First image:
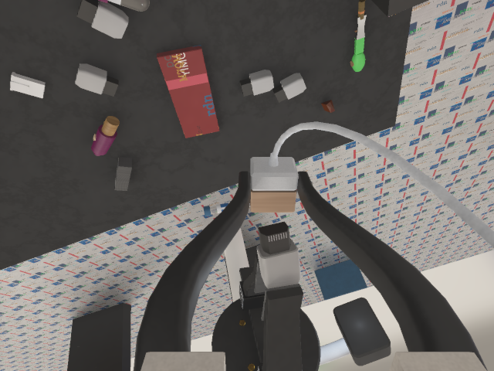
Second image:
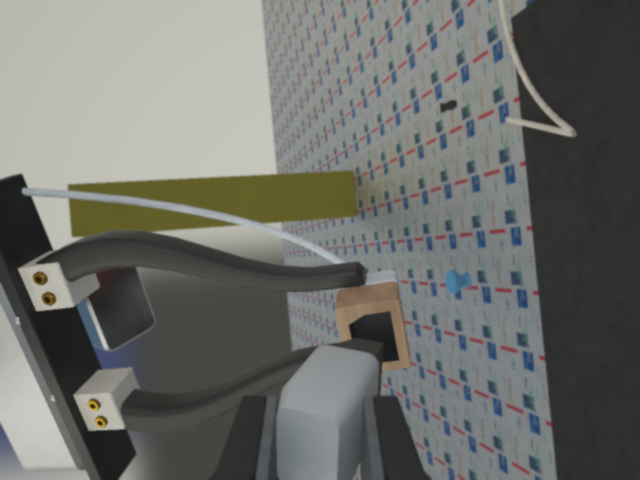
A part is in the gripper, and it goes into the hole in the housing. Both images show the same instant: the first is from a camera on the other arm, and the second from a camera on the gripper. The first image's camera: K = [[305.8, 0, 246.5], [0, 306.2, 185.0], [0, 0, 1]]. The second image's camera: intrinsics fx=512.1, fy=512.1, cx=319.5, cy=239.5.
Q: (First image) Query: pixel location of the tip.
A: [274, 228]
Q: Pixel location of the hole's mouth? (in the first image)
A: [271, 201]
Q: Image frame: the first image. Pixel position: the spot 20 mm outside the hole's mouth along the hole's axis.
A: [269, 229]
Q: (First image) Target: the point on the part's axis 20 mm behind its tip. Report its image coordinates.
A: [278, 258]
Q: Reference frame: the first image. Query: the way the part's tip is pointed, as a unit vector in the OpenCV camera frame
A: [-0.15, -0.93, -0.32]
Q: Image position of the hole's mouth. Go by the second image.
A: [373, 339]
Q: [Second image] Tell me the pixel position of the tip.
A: [359, 366]
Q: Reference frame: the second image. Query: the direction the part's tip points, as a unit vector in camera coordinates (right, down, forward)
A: [0.35, -0.23, 0.91]
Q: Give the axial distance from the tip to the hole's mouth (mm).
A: 17
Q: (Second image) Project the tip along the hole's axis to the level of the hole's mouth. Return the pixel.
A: [360, 335]
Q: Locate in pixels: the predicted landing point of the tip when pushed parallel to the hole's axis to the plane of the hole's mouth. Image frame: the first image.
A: [275, 205]
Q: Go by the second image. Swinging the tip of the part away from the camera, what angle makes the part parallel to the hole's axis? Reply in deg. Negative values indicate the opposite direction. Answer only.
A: -6
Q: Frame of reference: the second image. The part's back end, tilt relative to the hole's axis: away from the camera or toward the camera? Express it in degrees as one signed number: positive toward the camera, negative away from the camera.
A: 6
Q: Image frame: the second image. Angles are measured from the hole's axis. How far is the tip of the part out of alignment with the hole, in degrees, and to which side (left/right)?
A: 16 degrees, right
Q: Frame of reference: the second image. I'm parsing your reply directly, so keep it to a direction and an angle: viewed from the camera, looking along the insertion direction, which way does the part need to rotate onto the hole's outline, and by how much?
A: counterclockwise 12°
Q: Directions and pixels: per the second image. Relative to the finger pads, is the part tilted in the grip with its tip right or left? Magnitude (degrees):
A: 21 deg right
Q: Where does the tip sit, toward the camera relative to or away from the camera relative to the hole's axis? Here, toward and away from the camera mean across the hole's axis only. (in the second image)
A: toward
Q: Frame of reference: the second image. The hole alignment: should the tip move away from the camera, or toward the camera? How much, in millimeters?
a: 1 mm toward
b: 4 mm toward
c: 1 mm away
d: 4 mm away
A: c
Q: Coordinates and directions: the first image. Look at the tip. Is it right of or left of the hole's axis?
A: right
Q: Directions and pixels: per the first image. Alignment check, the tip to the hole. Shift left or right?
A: left
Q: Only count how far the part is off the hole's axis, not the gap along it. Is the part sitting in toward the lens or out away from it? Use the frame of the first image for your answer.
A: in
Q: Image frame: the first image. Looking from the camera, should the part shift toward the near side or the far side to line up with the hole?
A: Far side
